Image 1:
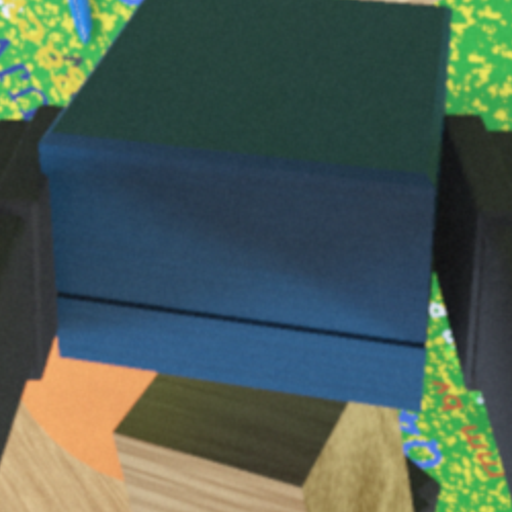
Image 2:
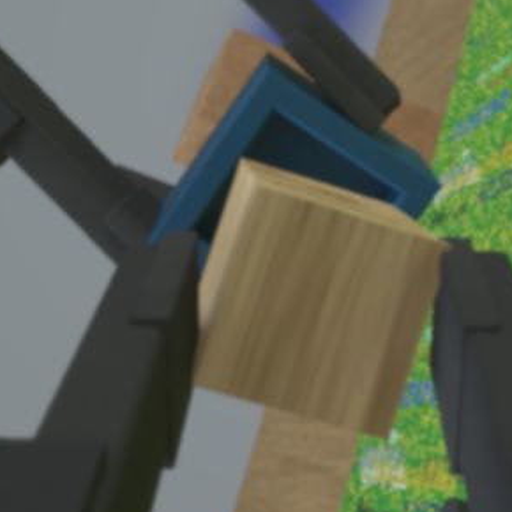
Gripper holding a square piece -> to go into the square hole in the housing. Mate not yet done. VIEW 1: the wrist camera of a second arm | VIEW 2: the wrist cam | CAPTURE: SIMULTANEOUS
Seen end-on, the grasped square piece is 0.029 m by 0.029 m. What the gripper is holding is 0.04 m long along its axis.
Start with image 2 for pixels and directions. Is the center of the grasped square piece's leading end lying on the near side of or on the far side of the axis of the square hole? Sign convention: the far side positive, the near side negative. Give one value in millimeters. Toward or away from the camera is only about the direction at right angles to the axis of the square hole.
1.9

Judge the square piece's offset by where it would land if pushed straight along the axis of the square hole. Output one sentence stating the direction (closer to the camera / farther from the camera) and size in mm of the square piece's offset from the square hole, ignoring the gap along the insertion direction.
The square piece is 1.9 mm farther from the camera.

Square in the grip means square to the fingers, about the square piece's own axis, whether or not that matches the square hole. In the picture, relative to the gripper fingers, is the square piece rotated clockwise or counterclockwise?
It's rotated clockwise.

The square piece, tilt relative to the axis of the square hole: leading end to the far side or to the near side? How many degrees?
7° to the far side

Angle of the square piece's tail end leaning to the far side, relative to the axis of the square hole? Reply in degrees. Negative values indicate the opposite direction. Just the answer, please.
-7

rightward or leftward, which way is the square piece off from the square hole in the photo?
leftward

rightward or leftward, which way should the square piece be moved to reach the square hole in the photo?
rightward

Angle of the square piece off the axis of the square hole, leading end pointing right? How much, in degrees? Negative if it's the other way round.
-6

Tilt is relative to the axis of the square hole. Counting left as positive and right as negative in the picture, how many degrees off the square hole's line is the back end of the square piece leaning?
-6°

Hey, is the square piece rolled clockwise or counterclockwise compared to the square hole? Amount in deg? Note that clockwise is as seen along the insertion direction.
16° counterclockwise

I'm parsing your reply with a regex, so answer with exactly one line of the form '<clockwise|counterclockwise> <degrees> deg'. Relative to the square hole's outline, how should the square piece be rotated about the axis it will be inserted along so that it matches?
clockwise 16 deg
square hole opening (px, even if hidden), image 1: (269, 268)
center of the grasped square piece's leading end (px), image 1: (253, 381)
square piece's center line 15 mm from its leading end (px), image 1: (269, 464)
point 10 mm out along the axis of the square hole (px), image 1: (269, 328)
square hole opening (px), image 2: (296, 215)
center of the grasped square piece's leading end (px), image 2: (292, 257)
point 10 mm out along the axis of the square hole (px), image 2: (298, 230)
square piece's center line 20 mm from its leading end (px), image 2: (306, 282)
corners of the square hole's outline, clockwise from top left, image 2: (276, 111), (401, 194), (315, 315), (190, 235)
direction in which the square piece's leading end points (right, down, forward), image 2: [-0.14, -0.02, 0.99]
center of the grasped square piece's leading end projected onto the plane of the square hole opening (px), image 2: (289, 224)
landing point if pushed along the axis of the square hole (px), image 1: (251, 266)
